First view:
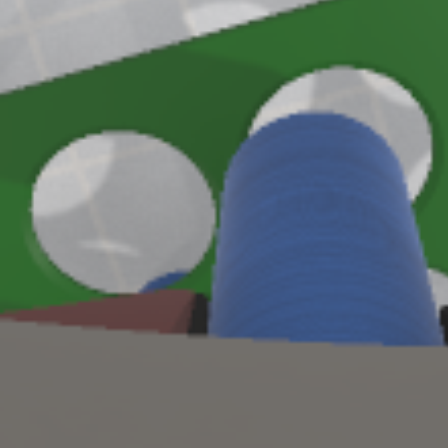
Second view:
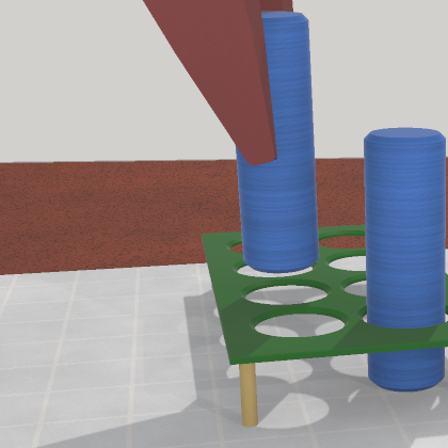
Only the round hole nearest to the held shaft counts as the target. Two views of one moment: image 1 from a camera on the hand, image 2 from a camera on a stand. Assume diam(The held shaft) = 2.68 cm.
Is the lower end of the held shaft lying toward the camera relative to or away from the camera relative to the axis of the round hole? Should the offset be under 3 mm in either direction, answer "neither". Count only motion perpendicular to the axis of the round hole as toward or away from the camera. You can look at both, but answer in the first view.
neither

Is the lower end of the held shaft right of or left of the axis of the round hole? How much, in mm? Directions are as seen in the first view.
left, 5 mm

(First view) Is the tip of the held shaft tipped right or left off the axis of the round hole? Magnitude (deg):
right, 2.9°

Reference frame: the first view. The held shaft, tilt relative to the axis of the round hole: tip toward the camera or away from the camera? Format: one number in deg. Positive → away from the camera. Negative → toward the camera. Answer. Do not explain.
1.0

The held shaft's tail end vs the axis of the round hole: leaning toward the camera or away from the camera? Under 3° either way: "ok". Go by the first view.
ok

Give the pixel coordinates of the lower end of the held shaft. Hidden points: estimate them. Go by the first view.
(314, 190)

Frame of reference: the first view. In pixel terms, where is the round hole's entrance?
(340, 159)

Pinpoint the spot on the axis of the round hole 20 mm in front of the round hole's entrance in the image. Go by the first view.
(355, 215)

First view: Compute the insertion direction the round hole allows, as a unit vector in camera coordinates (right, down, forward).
[-0.05, -0.28, 0.96]

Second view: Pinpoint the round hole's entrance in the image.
(286, 291)

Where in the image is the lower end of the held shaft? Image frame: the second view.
(281, 263)

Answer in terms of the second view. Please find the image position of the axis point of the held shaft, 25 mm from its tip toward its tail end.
(278, 195)

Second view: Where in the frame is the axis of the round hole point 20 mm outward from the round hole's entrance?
(284, 237)

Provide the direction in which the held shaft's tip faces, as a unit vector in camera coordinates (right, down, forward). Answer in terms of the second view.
[0.01, 0.93, 0.36]

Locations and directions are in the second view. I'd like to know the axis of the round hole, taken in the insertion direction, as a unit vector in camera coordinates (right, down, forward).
[0.00, 0.95, 0.31]

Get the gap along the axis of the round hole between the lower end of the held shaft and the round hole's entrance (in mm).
12 mm

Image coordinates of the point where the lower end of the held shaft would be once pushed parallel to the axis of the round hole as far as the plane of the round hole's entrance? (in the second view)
(283, 295)

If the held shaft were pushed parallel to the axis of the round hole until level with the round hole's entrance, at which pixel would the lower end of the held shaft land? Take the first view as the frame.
(308, 158)

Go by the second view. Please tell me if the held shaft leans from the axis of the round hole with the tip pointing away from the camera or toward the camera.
away

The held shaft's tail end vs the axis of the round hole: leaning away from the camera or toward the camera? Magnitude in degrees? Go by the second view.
toward, 3.0°
